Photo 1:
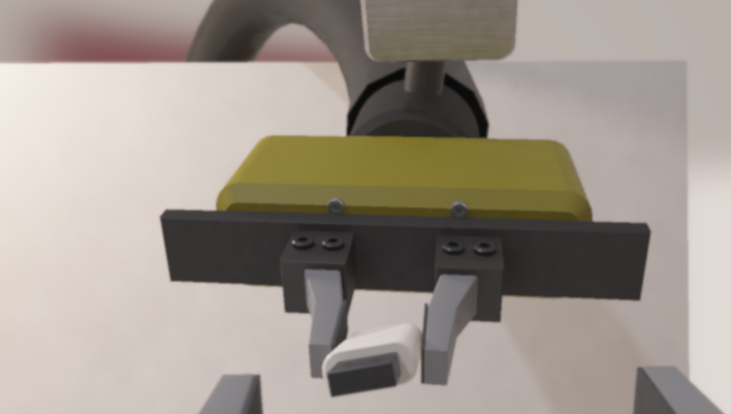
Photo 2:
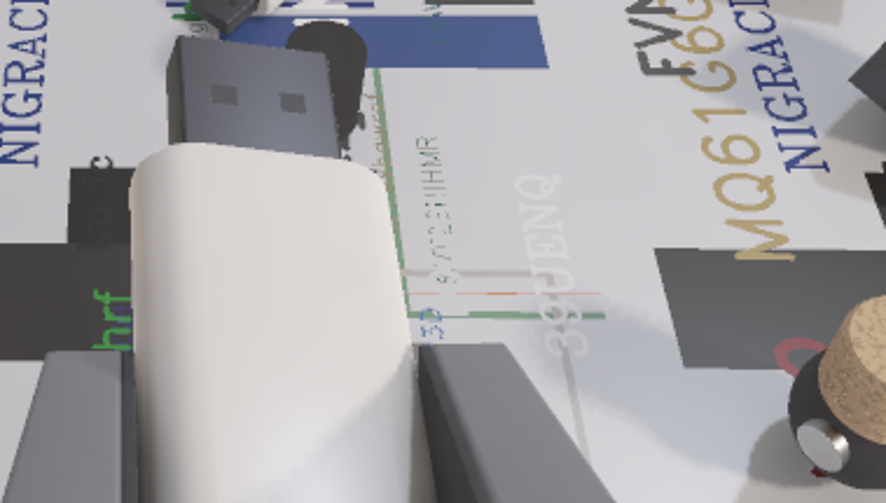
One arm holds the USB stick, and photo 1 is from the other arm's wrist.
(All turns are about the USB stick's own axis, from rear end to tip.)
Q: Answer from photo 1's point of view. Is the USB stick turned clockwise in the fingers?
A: no

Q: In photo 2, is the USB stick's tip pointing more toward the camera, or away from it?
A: away

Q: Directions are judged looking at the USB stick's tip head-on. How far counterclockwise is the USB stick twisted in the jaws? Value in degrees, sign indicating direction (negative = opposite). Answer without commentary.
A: 12
